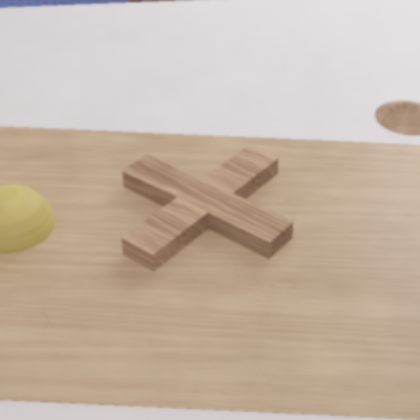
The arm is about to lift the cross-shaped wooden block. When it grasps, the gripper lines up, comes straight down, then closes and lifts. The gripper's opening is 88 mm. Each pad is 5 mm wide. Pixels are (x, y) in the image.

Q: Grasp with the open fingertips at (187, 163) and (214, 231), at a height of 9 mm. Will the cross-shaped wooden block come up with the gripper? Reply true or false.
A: true
